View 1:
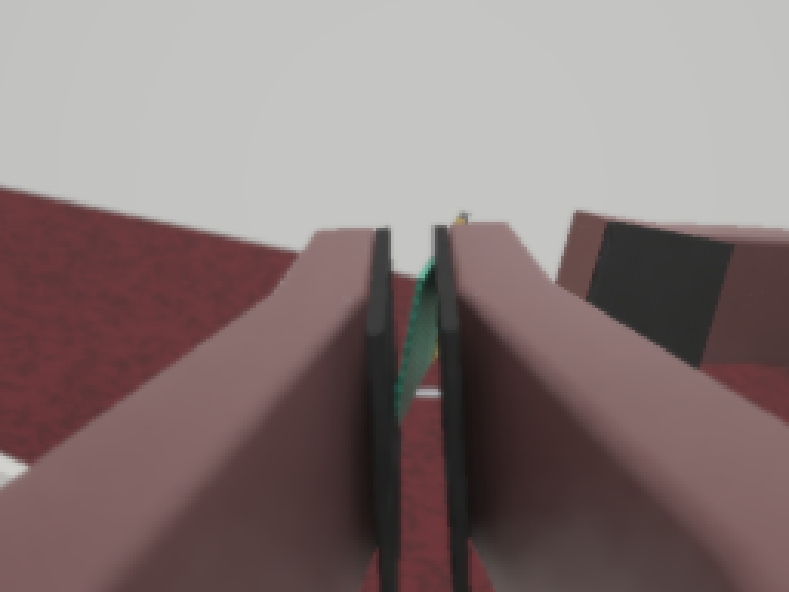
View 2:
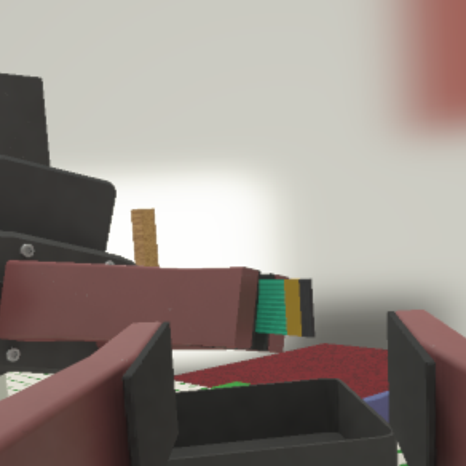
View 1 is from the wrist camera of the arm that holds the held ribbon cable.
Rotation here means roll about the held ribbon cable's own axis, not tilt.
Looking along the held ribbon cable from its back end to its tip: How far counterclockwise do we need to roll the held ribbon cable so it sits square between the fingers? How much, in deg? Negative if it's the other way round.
13.3
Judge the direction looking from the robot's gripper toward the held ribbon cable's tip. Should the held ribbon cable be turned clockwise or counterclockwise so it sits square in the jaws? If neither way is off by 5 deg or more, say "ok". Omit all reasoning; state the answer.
Counterclockwise
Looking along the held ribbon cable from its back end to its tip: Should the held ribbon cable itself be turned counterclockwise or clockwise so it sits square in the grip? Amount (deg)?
13.3 deg counterclockwise
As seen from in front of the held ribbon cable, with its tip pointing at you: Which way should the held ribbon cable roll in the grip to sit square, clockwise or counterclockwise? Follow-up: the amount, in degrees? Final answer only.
13.3 deg clockwise
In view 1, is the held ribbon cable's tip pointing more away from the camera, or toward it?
Away
